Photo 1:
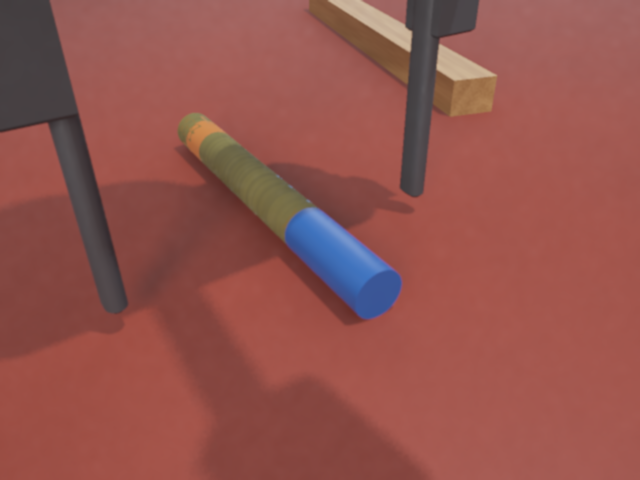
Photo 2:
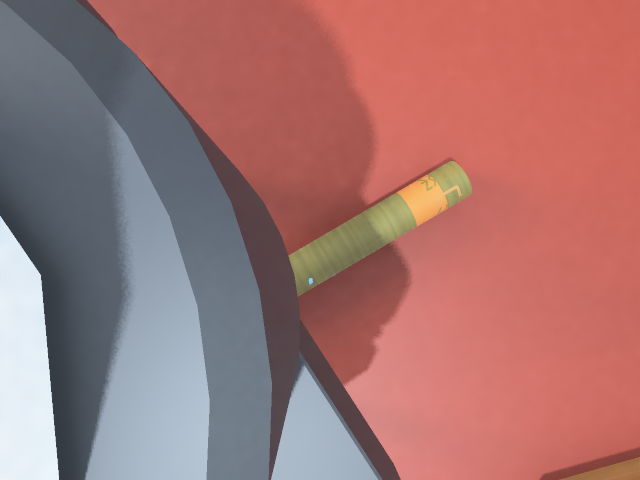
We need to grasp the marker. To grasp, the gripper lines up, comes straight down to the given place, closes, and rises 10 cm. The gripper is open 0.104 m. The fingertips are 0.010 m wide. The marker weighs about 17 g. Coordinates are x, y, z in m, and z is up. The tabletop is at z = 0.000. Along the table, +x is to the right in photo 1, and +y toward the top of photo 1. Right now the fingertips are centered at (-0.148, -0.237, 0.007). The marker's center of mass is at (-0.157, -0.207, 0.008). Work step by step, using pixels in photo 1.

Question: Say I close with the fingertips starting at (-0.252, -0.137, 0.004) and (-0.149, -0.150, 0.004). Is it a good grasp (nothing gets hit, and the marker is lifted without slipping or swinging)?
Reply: Open fingertips: (77, 130) and (292, 140)
Their height above the table: 0.004 m
Way in: clear.
The fingers overlap it by 0.012 m from their tips.
They only catch its edge, so the first finger pushes it aside.
Answer: No
